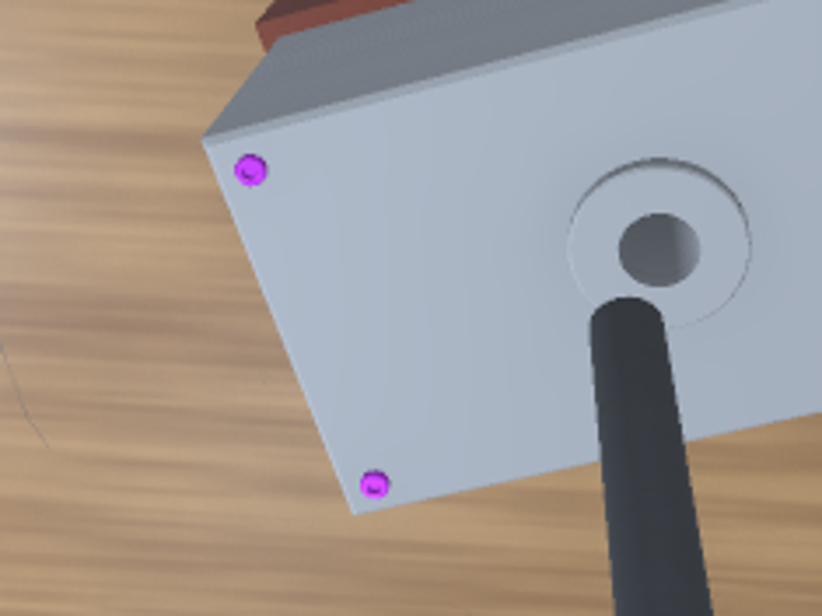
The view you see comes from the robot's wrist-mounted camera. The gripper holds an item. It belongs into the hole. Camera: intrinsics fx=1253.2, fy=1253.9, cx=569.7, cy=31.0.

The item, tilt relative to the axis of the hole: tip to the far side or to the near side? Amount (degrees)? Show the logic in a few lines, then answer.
Tip at (625, 320)
30 mm back along its center line: (652, 531)
If it were straight, that would be at (630, 491)
The difference has a component of 43.6 px to the far side
At about 8.82 px/mm, that's 43.6 / 8.82 = 4.9 mm
Its tail end leans asin(4.9 / 30) = 9° that way, so its tip points to the near side
So: 9° to the near side

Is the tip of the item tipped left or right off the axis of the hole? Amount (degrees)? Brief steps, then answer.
Tip at (625, 320)
30 mm back along its center line: (652, 531)
If it were straight, that would be at (630, 491)
The difference has a component of 19.5 px right
At about 10.62 px/mm, that's 19.5 / 10.62 = 1.8 mm
Its tail end leans asin(1.8 / 30) = 3° that way, so its tip points left
So: 3° left

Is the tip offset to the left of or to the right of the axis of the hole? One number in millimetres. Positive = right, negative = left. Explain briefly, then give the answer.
Tip at (625, 320), hole at (659, 250)
Gap along the axis ≈ 19.4 mm
Pushed straight in, it lands at (623, 241)
Its miss has a component of 35.7 px left
Scale that way ≈ 7.64 px/mm
Offset = 35.7 / 7.64 = 4.7 mm
So: -4.7
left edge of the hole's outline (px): (618, 252)
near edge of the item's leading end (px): (624, 297)
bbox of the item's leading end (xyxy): [596, 297, 654, 343]
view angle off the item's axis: 41°
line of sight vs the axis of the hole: 28°
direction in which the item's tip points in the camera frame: [-0.05, -0.46, 0.89]
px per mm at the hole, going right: 7.6
